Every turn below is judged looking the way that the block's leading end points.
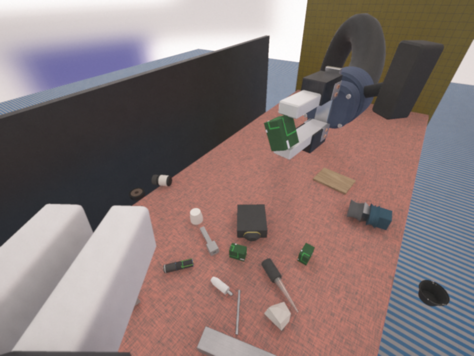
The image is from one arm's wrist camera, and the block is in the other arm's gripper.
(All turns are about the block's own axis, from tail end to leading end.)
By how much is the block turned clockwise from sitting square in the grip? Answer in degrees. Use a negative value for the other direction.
26
